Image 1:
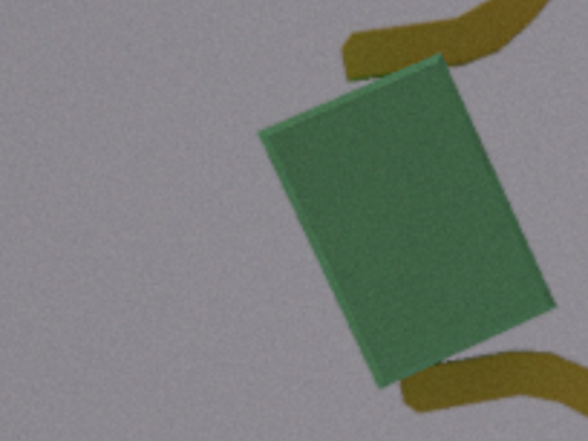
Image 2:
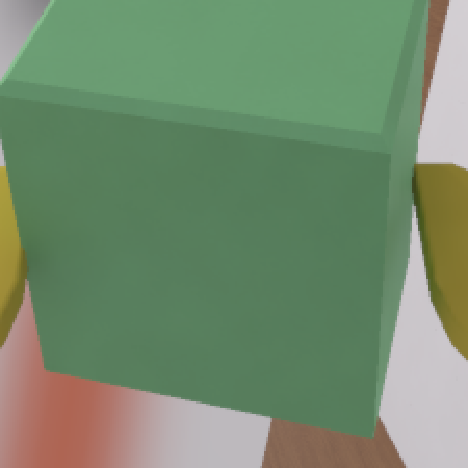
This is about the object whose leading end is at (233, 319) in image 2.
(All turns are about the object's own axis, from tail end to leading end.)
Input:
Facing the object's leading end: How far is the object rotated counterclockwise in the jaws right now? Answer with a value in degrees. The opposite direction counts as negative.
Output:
+15

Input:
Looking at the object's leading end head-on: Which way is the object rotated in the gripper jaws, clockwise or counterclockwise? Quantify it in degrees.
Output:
15° counterclockwise

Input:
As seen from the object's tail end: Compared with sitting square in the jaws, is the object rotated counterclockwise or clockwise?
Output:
clockwise
